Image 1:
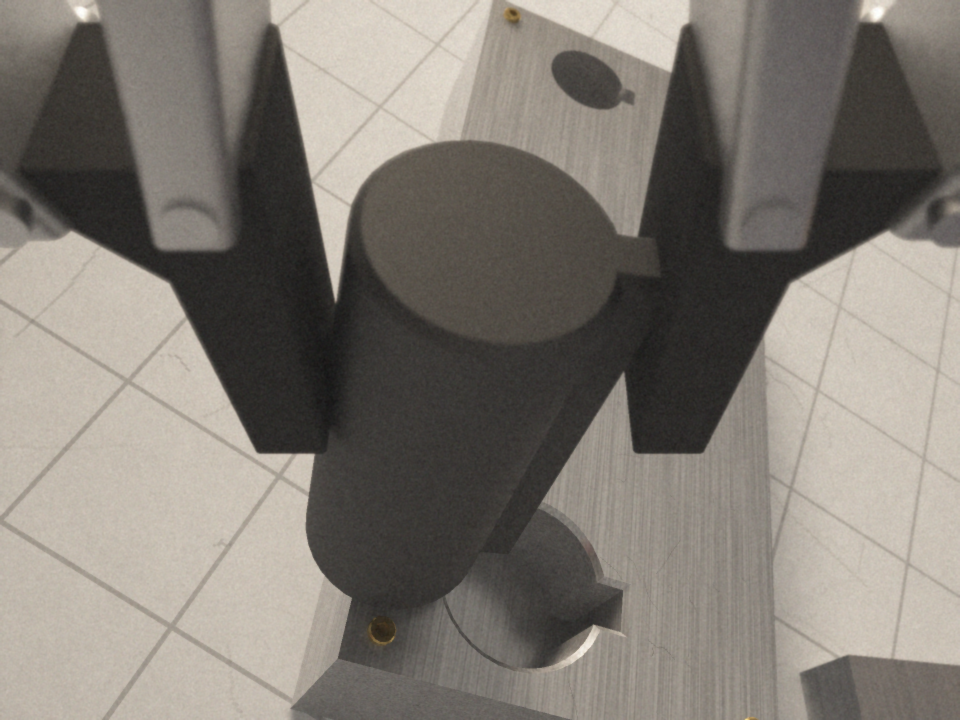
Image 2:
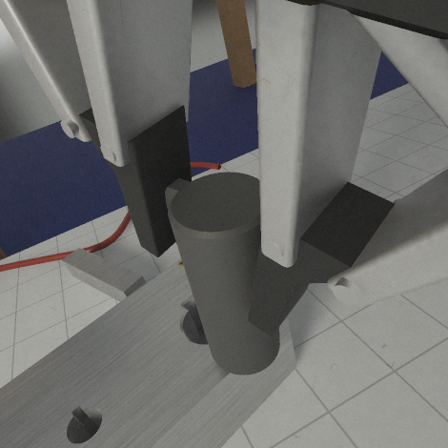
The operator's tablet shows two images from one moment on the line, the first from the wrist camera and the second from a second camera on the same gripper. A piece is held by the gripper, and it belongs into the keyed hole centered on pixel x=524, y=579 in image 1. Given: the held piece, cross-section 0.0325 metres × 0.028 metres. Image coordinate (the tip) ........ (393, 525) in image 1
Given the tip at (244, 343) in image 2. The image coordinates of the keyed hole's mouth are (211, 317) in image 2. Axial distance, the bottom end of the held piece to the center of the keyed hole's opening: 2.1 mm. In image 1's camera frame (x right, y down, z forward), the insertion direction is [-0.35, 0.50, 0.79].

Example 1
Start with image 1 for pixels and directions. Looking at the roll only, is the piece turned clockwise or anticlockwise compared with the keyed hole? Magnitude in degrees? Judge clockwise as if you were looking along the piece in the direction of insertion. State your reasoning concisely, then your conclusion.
Across its tip, its midline runs from (298, 517) to (485, 534)
Matched to the keyed hole, that would run from (301, 504) to (484, 546)
So it's rolled about 8° anticlockwise
Final answer: Anticlockwise, 8°
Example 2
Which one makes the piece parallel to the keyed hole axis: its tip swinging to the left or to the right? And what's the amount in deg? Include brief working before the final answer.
Tip at (393, 525)
50 mm back along its center line: (452, 354)
If it were straight, that would be at (513, 373)
The difference has a component of 60.7 px to the left
At about 8.18 px/mm, that's 60.7 / 8.18 = 7.4 mm
Its tail end leans asin(7.4 / 50) = 9° that way, so its tip points to the right
Final answer: Left, 9°
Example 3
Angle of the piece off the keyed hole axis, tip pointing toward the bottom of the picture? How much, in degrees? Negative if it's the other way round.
+1
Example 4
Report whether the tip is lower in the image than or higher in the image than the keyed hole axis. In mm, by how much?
Higher, 5.4 mm
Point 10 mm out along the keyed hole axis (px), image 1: (549, 560)
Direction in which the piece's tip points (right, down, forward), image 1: [-0.21, 0.54, 0.81]
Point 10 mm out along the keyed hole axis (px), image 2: (205, 302)
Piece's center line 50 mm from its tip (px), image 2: (229, 256)
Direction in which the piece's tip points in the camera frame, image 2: [0.14, 0.70, 0.70]
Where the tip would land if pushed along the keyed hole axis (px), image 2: (245, 346)
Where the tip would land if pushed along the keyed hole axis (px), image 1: (390, 530)
